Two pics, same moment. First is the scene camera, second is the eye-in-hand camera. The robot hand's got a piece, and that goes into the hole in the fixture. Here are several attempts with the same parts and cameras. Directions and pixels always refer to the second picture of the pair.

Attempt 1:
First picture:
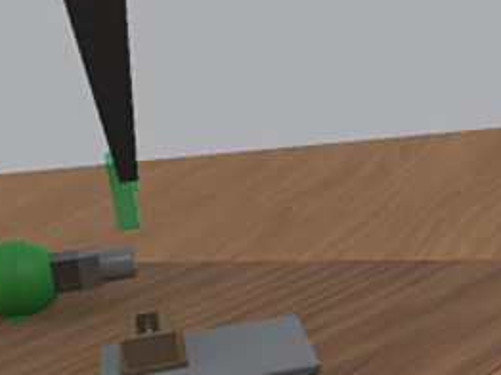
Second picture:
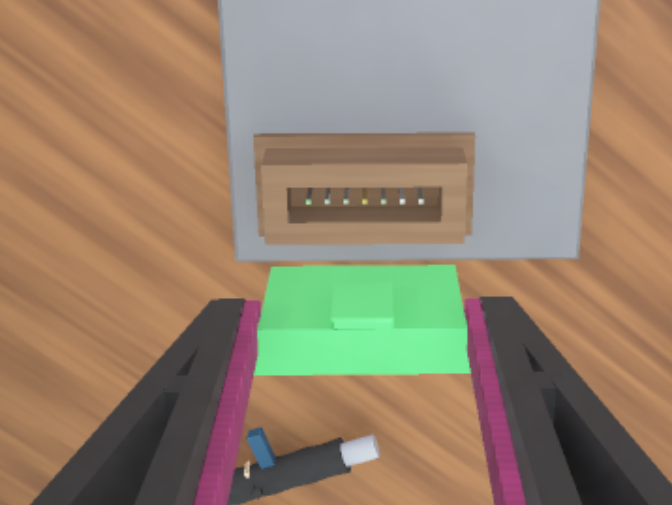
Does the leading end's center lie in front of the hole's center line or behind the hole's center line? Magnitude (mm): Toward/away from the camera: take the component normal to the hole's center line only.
0.0 mm

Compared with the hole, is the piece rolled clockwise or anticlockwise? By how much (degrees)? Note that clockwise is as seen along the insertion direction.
0 degrees

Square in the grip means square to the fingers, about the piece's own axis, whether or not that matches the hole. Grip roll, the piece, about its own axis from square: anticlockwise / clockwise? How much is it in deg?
0 degrees

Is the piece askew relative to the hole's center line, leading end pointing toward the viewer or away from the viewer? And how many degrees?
0 degrees

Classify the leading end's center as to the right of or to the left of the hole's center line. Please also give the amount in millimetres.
0.0 mm
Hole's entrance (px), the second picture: [364, 205]
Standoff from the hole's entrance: 28.4 mm

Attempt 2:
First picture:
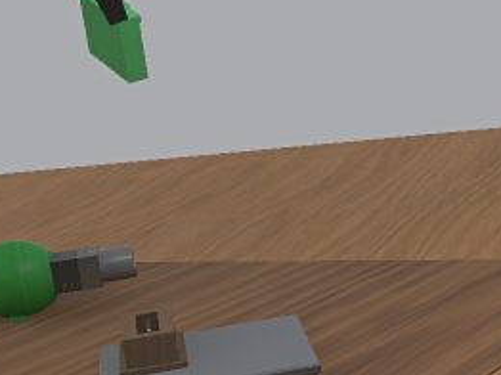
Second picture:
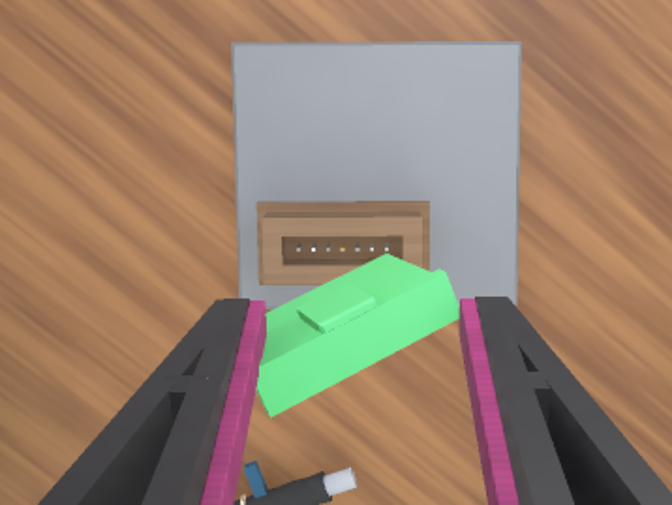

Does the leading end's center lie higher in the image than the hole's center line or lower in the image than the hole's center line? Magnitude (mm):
Higher, 4.5 mm

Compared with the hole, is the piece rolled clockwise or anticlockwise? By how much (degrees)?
Anticlockwise, 22 degrees

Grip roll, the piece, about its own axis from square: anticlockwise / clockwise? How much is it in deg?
Anticlockwise, 22 degrees

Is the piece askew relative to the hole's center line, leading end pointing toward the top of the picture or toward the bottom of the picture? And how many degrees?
Down, 1 degree

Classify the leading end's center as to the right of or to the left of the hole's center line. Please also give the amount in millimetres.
Left, 1.6 mm
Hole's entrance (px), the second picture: [342, 250]
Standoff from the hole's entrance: 70.0 mm

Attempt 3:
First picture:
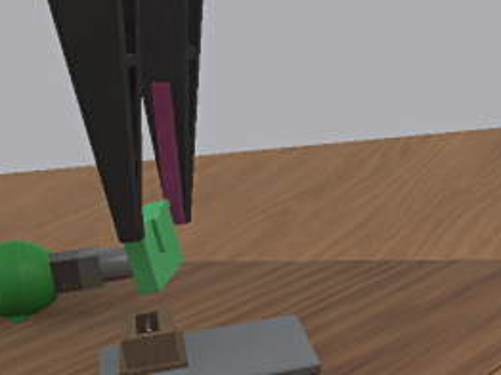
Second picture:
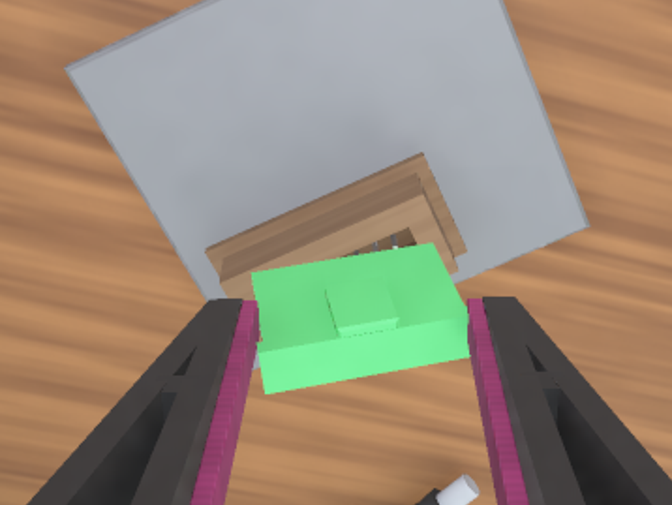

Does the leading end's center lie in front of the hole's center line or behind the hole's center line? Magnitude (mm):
In front, 6.8 mm

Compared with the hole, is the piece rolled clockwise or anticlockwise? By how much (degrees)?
Clockwise, 19 degrees

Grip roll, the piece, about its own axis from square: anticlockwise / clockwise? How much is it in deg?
Anticlockwise, 4 degrees

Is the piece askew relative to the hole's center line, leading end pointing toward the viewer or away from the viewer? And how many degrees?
Toward, 5 degrees

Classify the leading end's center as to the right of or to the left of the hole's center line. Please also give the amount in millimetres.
Right, 0.7 mm
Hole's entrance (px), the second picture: [340, 277]
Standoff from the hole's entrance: 12.2 mm

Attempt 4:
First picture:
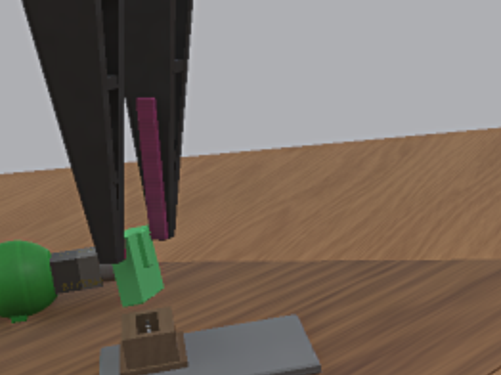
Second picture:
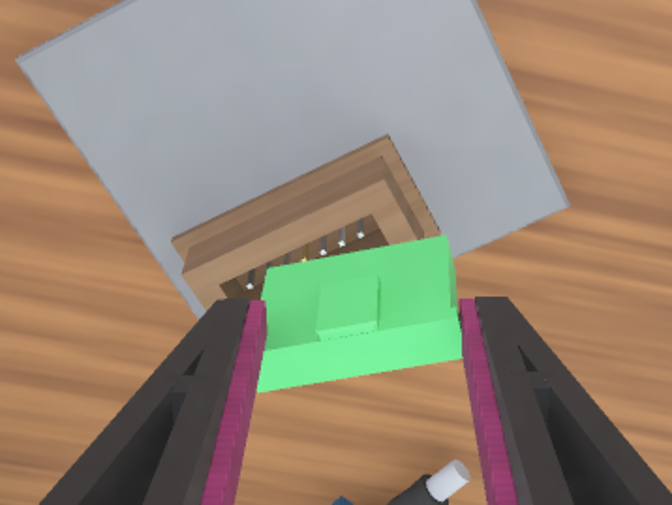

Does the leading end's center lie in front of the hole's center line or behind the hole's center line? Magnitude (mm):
In front, 5.1 mm

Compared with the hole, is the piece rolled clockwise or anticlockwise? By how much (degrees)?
Clockwise, 13 degrees

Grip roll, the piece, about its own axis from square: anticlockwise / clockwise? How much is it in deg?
Anticlockwise, 13 degrees

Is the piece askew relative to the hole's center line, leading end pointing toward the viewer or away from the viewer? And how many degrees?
Toward, 6 degrees

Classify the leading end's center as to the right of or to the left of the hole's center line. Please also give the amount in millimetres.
Right, 7.8 mm
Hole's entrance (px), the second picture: [304, 266]
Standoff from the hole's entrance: 8.9 mm

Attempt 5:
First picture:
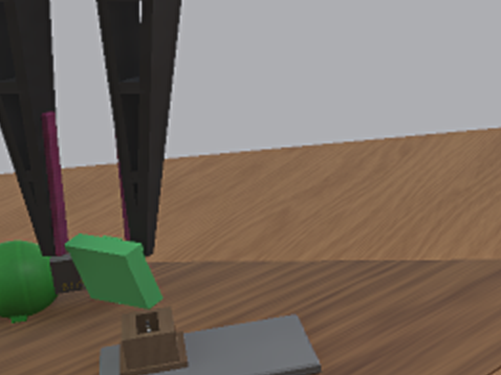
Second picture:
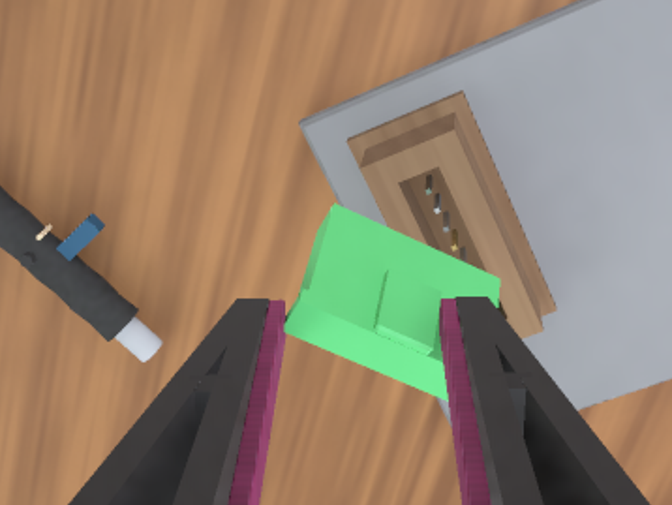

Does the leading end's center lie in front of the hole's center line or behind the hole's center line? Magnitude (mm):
In front, 2.4 mm

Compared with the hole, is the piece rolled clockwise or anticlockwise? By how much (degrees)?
Anticlockwise, 38 degrees

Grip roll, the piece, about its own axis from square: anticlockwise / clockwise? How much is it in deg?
Clockwise, 25 degrees

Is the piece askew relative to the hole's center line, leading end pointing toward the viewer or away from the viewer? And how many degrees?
Toward, 19 degrees

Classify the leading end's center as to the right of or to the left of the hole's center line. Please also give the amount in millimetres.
Left, 5.9 mm
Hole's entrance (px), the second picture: [454, 252]
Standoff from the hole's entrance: 6.5 mm

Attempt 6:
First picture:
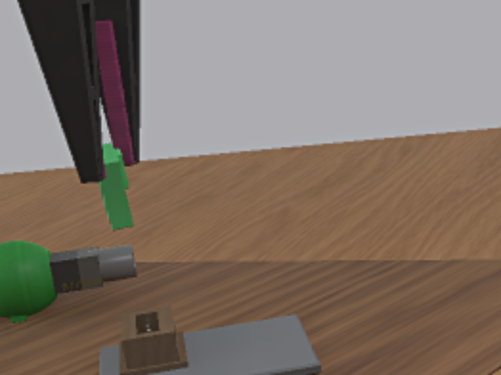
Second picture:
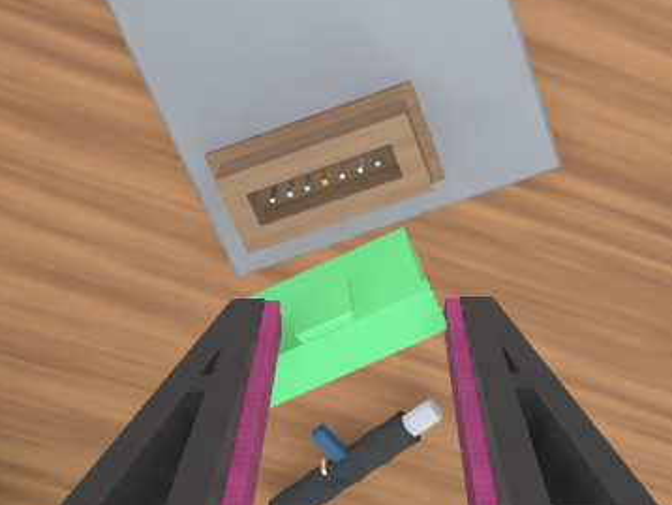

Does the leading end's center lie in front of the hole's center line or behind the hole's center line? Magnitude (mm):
Behind, 1.6 mm

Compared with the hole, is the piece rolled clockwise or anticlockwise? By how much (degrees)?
Anticlockwise, 4 degrees

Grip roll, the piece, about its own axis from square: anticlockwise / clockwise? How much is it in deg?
Anticlockwise, 24 degrees

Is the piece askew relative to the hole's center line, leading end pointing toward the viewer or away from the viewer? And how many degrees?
Toward, 1 degree

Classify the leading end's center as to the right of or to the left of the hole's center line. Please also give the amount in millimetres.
Right, 1.7 mm
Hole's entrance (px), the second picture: [324, 185]
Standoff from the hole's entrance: 29.9 mm
